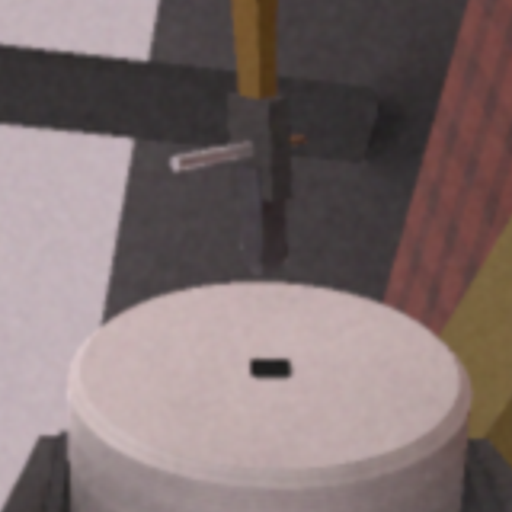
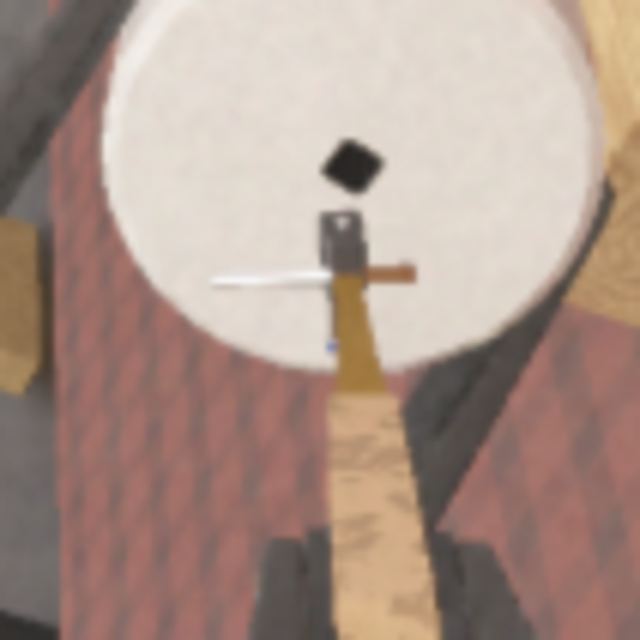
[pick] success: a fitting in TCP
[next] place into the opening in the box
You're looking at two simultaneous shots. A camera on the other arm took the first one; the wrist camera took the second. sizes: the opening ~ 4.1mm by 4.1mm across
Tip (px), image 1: (264, 272)
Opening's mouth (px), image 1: (270, 368)
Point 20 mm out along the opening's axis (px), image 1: (277, 187)
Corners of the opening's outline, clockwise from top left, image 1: (249, 358), (289, 358), (292, 378), (251, 377)
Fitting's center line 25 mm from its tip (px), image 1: (255, 19)
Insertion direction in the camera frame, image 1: [-0.01, 0.90, 0.44]
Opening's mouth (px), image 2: (352, 167)
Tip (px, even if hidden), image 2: (339, 225)
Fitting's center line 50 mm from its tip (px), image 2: (364, 459)
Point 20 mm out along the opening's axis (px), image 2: (352, 281)
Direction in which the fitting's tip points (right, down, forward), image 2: [-0.01, -0.29, 0.96]
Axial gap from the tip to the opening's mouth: 11.0 mm
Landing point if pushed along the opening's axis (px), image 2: (340, 165)
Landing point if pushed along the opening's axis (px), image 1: (261, 369)
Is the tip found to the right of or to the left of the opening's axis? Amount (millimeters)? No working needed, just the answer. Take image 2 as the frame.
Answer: Left, 1.0 mm
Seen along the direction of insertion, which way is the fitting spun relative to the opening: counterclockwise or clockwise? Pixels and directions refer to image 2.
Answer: It's spun counterclockwise.
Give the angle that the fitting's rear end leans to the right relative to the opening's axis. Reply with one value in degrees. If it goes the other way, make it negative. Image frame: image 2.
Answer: 2
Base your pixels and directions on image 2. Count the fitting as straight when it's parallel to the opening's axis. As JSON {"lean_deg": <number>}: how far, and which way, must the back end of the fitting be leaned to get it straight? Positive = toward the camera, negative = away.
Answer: {"lean_deg": -10}
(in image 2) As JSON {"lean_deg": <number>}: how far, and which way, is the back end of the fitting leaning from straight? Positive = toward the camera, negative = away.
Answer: {"lean_deg": 10}
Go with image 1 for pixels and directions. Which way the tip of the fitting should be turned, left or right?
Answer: It should be turned to the left.
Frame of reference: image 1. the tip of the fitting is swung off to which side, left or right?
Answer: right
